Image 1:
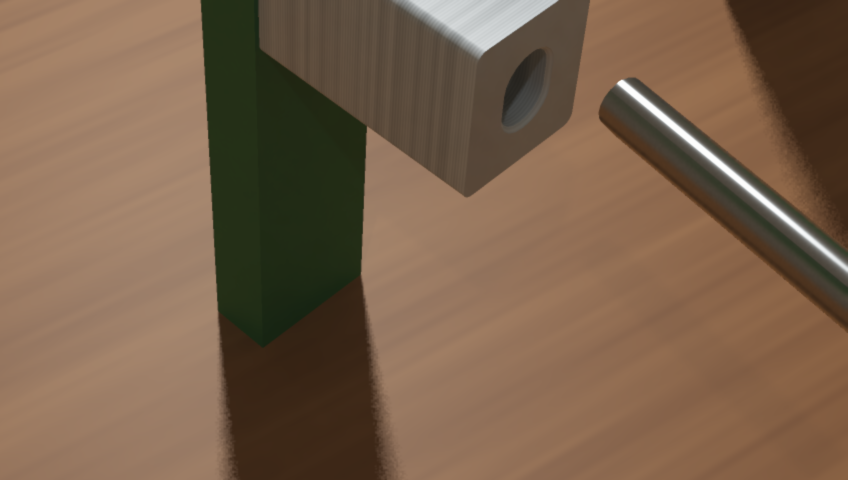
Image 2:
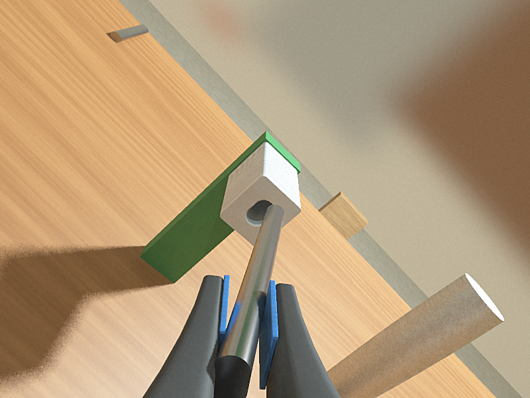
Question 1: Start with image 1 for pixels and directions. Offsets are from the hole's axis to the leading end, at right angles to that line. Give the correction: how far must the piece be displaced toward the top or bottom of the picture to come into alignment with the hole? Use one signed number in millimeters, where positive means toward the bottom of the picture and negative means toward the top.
+4.5 mm

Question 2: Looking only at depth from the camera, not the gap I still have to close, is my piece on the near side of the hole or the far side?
It's on the near side.

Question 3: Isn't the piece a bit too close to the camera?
Yes

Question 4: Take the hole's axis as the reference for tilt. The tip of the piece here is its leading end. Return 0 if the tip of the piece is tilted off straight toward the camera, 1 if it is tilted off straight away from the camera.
1

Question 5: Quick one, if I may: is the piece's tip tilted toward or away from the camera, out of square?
Away

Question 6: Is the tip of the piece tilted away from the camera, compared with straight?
Yes

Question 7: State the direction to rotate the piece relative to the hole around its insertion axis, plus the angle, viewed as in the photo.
clockwise, 36°

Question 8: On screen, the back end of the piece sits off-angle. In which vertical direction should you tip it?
Up

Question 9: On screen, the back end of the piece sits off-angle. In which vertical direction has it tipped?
Down

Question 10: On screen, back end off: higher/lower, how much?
Lower, 5°
